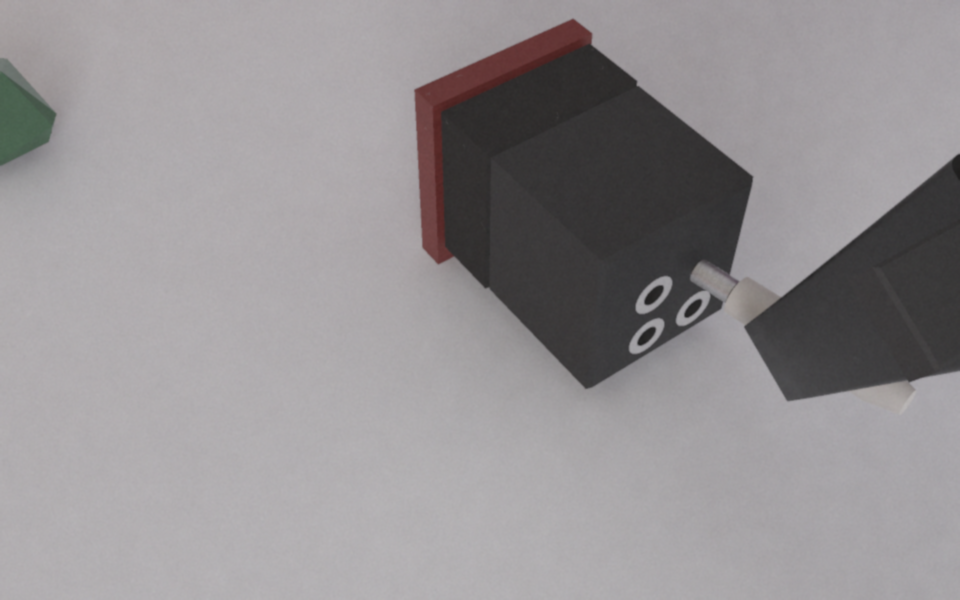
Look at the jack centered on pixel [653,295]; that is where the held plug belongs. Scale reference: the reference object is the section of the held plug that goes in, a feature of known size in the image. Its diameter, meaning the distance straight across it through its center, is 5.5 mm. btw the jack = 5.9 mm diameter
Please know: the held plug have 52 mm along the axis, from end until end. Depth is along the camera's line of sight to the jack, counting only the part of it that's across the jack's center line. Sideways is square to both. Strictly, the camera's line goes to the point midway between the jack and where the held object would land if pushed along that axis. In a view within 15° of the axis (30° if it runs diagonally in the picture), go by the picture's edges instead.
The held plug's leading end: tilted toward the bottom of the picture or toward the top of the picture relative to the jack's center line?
Down

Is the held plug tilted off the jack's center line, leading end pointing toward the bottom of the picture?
Yes

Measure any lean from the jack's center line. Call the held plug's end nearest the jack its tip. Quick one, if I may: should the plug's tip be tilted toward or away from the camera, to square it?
Away

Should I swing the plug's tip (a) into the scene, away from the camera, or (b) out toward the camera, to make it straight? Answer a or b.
a
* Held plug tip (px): (695, 268)
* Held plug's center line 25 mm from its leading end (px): (792, 330)
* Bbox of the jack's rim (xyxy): [643, 284, 663, 305]
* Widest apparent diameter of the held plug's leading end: 18 px
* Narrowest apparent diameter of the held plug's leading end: 6 px
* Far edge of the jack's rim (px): (658, 298)
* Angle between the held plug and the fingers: 63°
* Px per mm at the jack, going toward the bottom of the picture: 4.6
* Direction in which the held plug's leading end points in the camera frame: [-0.72, -0.52, 0.45]

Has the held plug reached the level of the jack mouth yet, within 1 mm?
No
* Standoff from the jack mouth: 3.9 mm
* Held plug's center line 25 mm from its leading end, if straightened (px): (778, 341)
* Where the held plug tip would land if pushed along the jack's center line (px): (683, 257)
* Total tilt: 11°
